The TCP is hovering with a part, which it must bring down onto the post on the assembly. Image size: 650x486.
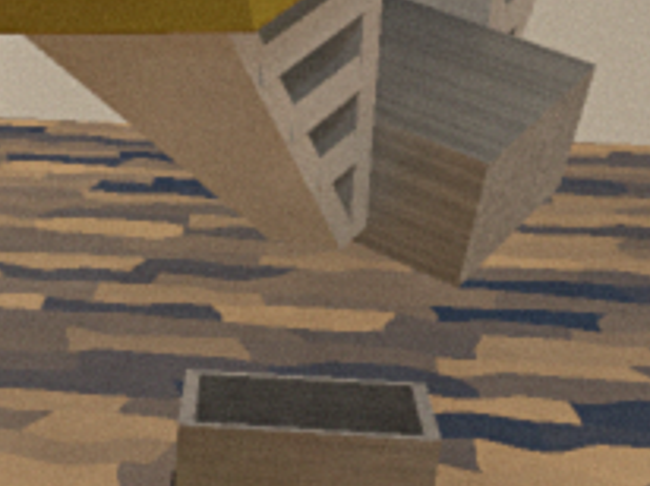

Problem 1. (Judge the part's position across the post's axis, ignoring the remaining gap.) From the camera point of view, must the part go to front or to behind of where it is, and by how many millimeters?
To front, 8.0 mm
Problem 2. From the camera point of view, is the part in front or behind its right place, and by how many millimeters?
Behind, 8.0 mm
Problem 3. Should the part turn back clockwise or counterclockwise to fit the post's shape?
counterclockwise
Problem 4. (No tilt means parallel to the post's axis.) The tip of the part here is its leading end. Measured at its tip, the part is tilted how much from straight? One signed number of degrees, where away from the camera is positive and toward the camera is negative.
+21°
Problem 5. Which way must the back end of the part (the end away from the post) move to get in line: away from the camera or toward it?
Away from the camera
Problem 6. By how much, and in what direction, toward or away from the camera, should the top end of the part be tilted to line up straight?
21° away from the camera
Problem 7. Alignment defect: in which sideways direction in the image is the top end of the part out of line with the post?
Right
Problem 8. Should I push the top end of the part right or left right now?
Left
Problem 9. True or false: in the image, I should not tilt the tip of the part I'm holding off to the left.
True
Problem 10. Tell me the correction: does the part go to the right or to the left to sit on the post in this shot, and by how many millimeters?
To the left, 4.5 millimeters
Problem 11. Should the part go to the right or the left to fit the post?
It should go to the left.
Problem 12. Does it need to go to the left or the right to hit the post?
left
